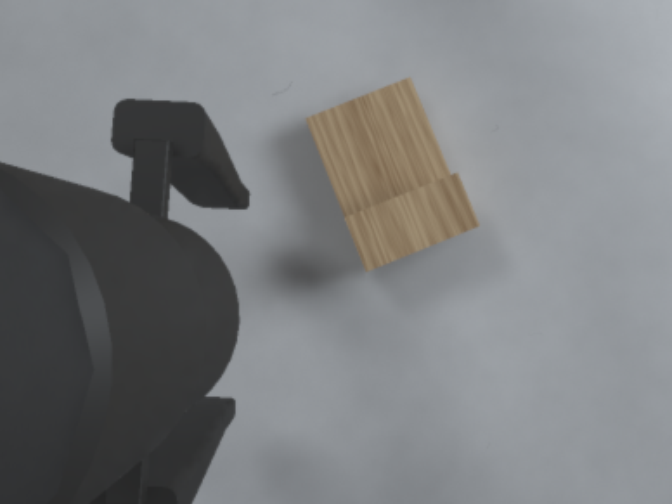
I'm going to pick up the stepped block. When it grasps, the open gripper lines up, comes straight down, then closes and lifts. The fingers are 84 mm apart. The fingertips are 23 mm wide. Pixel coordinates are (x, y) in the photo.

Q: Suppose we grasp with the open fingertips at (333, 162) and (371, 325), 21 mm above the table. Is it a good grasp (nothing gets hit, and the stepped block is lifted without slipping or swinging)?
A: Yes.
